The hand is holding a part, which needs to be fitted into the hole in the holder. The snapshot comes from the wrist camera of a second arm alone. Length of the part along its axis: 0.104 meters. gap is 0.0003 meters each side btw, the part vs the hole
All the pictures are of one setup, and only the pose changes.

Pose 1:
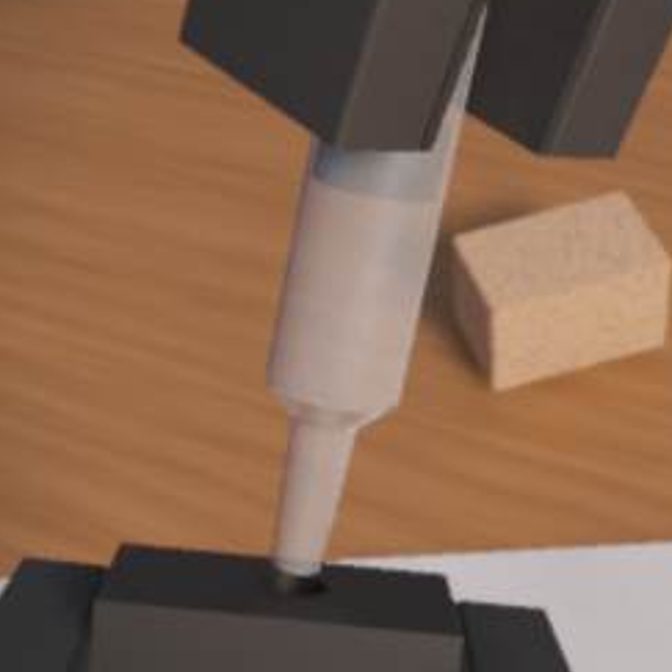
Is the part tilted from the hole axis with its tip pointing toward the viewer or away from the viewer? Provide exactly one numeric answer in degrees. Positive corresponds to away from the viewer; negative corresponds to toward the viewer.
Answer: 7
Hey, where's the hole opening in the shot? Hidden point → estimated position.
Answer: [293, 585]

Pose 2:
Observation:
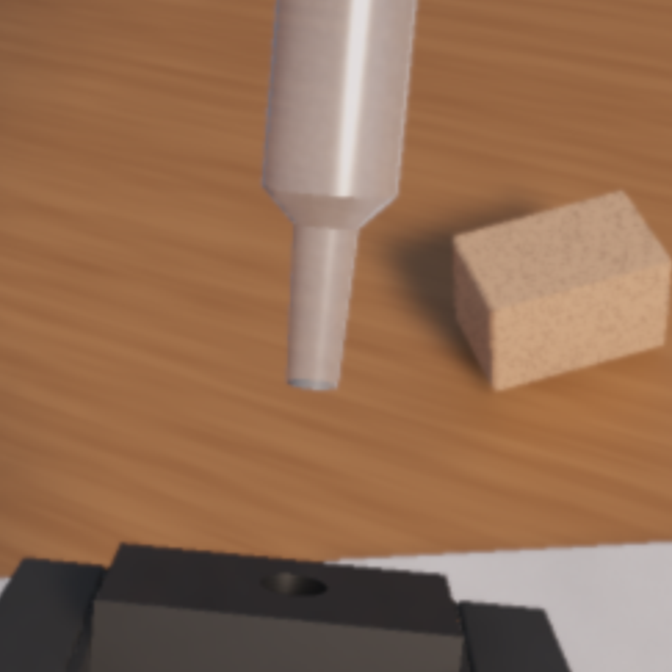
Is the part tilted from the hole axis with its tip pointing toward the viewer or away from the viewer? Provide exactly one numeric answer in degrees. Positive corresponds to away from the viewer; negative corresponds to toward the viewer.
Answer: 0
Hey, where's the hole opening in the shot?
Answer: [293, 585]

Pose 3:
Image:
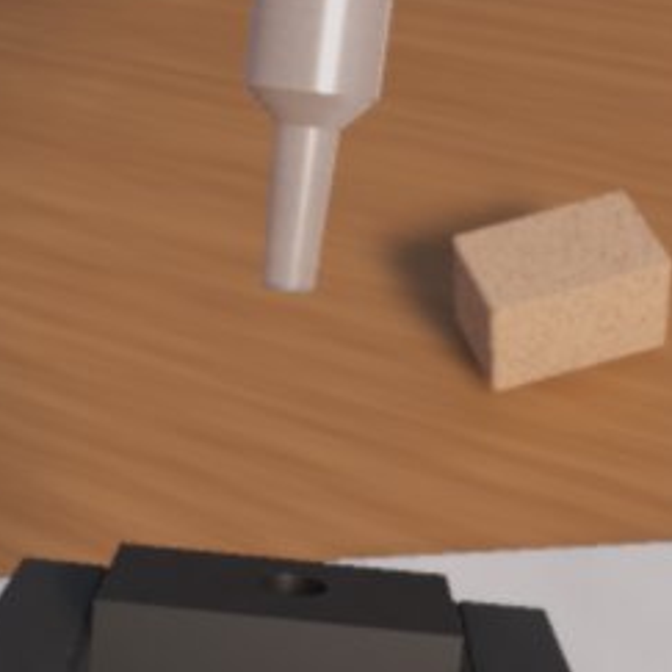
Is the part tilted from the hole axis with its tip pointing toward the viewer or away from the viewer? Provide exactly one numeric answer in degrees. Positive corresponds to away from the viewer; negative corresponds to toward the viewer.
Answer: -1
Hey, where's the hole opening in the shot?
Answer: [293, 585]

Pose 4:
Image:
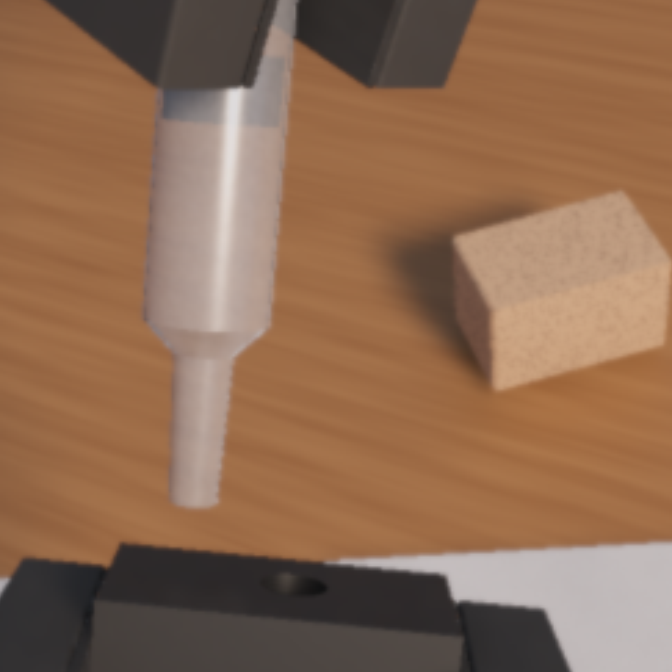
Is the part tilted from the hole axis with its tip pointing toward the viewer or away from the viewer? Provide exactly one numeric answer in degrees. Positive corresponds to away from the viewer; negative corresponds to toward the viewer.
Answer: 0
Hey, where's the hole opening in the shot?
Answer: [293, 585]

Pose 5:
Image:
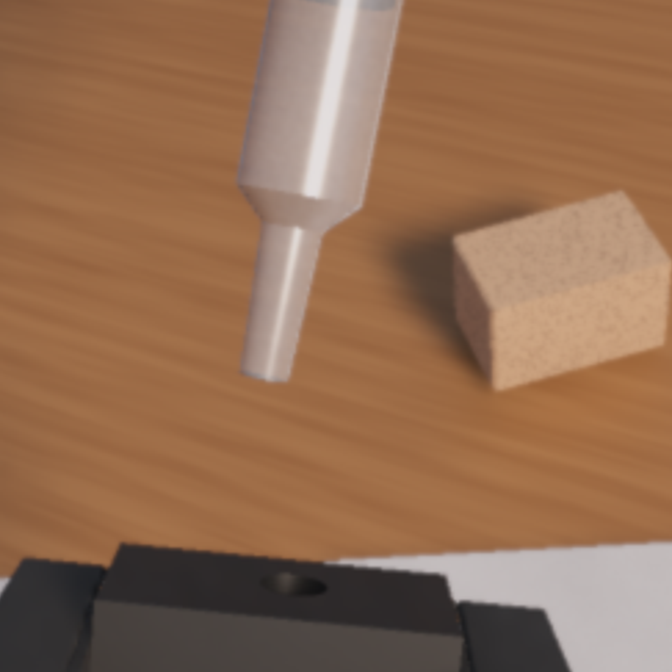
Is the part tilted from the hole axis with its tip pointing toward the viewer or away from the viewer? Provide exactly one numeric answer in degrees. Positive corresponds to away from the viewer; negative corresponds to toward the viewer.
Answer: -5
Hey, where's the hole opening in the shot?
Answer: [293, 585]

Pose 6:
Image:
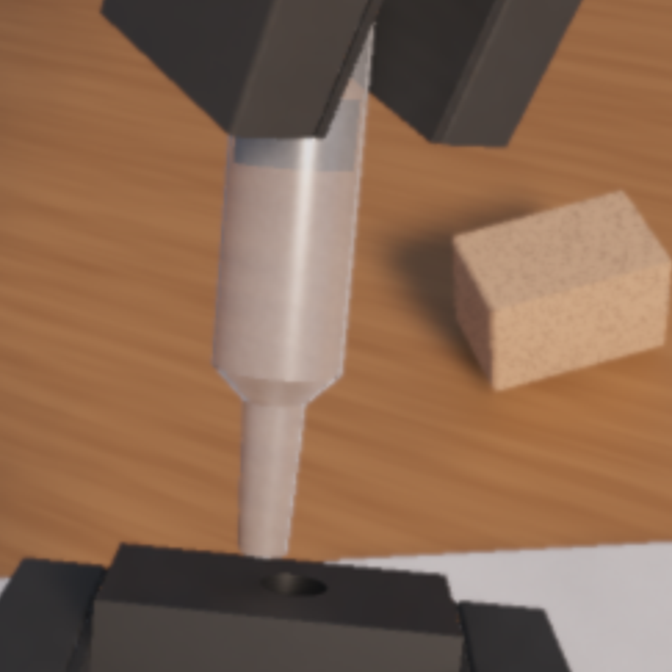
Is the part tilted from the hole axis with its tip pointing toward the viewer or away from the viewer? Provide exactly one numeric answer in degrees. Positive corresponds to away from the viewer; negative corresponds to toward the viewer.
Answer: 0
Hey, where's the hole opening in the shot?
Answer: [293, 585]

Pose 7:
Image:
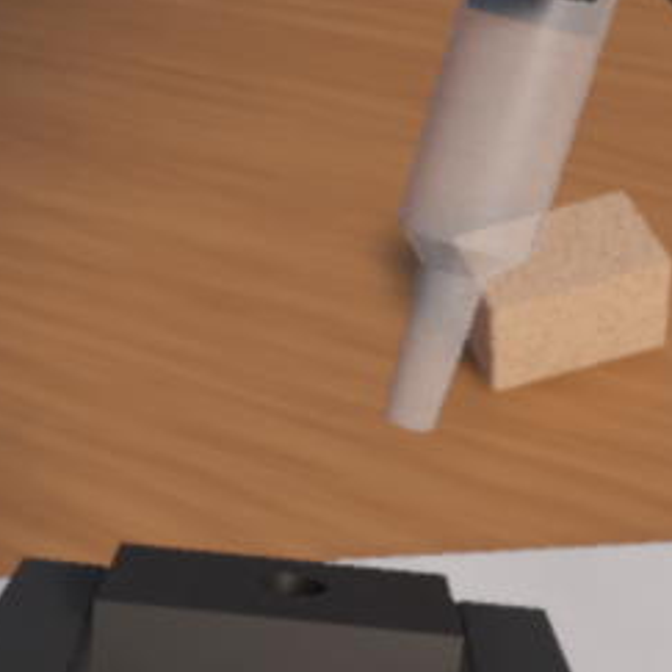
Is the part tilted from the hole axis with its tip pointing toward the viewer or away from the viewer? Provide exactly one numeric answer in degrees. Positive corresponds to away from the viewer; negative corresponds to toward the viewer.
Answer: 6
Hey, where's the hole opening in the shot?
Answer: [293, 585]

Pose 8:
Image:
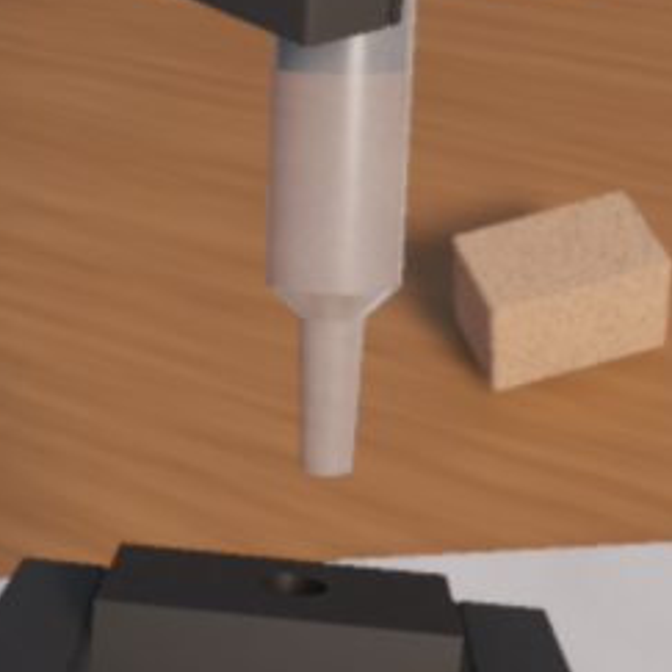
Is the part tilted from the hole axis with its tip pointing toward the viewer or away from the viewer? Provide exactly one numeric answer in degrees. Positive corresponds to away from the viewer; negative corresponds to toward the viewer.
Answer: 4
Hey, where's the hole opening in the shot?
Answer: [293, 585]
